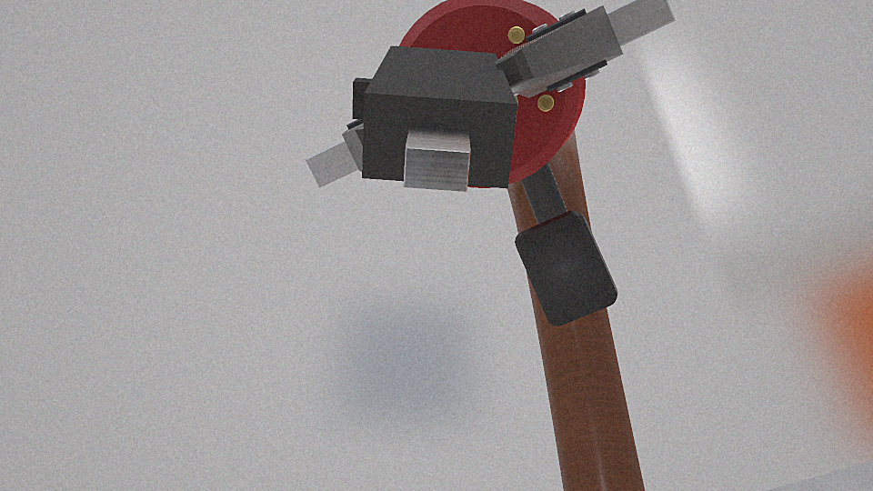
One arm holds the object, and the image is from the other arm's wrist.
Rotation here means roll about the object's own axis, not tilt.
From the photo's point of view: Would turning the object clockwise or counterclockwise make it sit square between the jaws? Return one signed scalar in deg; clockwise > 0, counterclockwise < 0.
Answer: -30
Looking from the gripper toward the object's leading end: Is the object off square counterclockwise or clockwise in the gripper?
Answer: Counterclockwise
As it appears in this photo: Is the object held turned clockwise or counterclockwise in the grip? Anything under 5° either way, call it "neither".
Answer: Clockwise
